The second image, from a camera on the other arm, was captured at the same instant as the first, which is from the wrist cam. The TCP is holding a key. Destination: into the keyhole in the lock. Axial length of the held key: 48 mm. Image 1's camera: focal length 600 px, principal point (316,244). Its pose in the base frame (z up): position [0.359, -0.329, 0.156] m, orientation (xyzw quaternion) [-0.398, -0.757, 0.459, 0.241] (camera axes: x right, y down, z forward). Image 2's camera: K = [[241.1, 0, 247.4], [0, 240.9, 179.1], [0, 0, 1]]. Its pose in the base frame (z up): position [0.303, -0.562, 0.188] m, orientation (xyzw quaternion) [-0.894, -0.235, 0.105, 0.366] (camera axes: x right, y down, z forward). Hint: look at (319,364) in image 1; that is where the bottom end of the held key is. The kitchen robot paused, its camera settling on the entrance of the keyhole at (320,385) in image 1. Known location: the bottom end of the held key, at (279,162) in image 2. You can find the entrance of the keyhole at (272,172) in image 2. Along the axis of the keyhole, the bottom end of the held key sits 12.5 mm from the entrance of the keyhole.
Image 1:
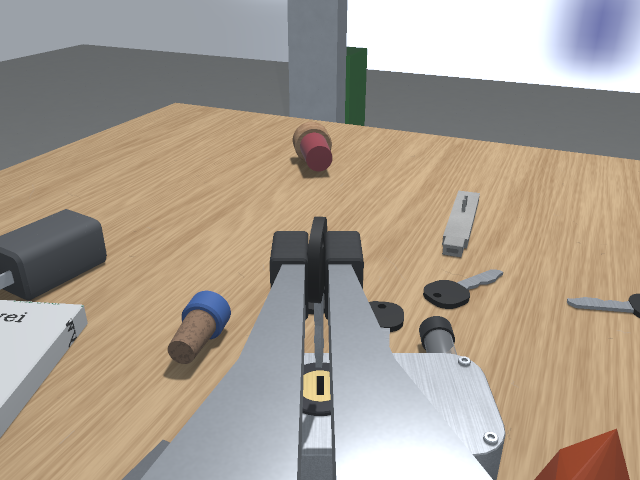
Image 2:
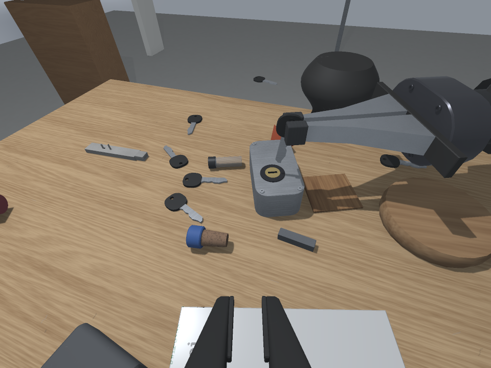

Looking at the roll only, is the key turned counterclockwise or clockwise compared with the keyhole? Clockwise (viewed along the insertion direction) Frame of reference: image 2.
Clockwise

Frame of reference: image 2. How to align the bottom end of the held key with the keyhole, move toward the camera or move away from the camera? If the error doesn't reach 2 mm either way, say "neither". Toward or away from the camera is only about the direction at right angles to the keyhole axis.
neither

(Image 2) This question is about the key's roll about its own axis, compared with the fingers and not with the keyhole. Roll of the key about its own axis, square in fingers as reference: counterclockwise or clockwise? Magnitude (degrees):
7° clockwise
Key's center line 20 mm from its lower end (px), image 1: (318,312)
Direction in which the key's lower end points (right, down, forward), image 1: [0.01, 0.82, 0.58]
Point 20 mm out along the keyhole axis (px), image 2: (273,155)
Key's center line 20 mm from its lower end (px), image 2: (284,144)
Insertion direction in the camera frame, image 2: [0.02, 0.70, 0.71]
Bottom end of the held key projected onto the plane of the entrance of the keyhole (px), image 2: (278,172)
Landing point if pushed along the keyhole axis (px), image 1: (319,397)
